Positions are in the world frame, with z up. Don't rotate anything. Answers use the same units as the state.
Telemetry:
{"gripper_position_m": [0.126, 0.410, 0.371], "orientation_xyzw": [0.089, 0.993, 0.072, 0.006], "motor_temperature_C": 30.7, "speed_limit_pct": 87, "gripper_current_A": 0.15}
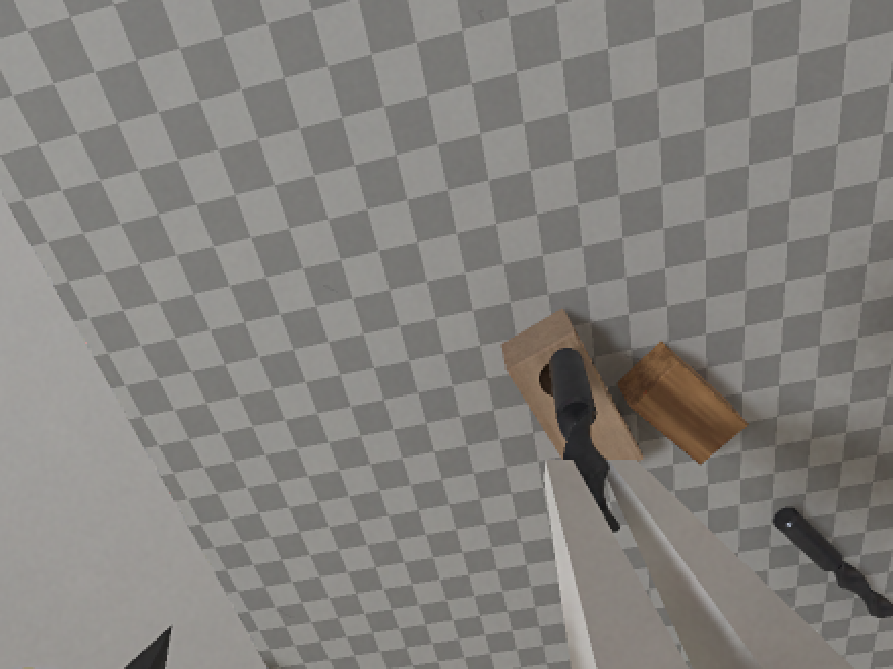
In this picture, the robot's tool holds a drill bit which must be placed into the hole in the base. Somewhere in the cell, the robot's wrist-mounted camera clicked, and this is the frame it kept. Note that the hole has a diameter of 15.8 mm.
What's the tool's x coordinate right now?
0.126
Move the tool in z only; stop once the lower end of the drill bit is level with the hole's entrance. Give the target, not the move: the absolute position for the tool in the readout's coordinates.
[0.126, 0.410, 0.365]
